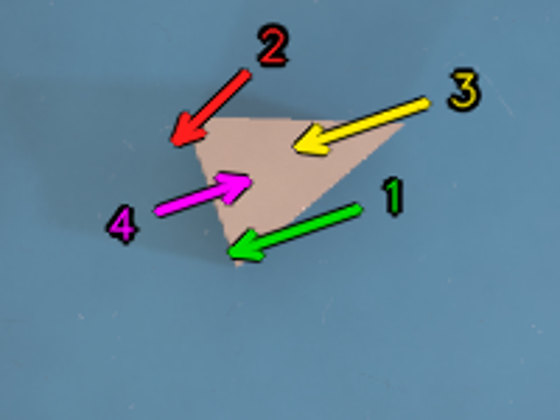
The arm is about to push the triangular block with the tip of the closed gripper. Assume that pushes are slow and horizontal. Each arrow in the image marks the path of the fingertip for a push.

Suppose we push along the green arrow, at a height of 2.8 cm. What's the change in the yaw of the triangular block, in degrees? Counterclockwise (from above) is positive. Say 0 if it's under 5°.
-14
